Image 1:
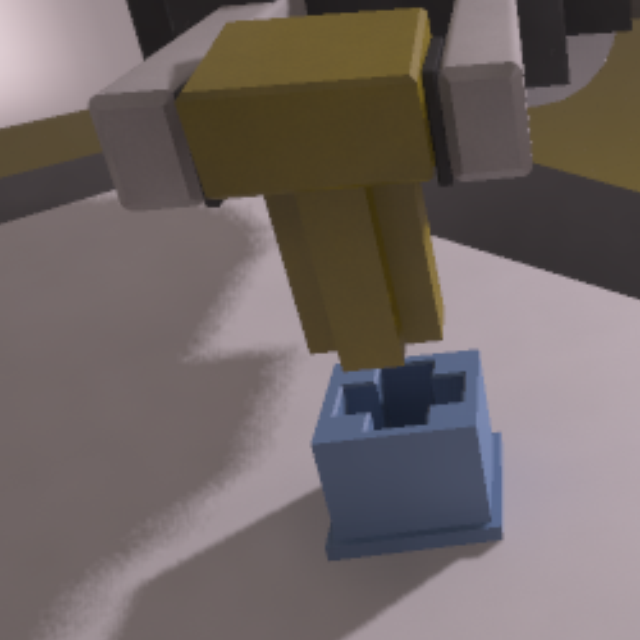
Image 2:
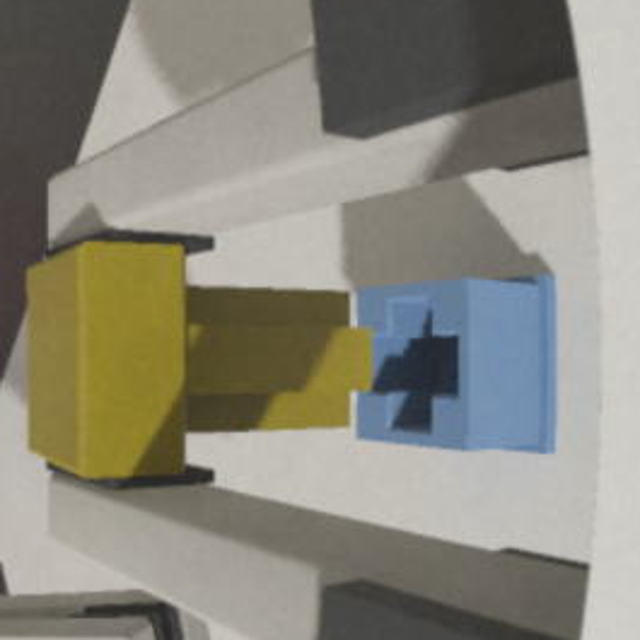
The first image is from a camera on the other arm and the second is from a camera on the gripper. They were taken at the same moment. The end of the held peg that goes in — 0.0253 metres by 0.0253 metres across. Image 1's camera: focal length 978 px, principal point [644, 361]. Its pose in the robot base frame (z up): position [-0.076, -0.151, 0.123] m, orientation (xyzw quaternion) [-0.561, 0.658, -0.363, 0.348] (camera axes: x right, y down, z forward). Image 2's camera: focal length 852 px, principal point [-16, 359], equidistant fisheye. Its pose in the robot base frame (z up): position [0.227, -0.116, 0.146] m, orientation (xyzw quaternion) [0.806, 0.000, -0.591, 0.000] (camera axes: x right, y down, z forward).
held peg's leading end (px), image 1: [379, 331]
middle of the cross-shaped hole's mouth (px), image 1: [401, 393]
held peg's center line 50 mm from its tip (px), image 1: [321, 86]
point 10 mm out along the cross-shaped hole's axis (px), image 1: [392, 351]
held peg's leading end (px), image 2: [334, 359]
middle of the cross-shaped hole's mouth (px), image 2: [409, 364]
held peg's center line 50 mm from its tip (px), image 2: [88, 359]
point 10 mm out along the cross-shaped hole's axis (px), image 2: [374, 364]
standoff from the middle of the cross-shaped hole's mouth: 17 mm
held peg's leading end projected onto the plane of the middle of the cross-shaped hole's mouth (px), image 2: [395, 359]
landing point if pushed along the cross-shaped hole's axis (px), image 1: [394, 403]
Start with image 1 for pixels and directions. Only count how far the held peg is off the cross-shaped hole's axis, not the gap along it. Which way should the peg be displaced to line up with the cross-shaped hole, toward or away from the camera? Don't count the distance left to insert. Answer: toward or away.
away
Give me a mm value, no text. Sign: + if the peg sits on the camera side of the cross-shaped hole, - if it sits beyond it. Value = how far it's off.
4
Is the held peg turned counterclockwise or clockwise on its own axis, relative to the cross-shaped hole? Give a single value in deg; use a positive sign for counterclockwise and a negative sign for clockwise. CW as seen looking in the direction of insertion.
0
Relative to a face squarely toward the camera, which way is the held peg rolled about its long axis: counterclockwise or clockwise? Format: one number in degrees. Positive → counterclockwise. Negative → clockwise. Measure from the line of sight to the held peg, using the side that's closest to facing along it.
-12
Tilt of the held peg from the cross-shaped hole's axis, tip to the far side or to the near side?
far side
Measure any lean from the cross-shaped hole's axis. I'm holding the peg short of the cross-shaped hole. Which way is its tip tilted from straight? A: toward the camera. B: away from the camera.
B
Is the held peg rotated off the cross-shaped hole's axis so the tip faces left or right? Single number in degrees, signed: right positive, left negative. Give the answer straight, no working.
1
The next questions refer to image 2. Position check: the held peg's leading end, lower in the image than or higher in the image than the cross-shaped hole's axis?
higher
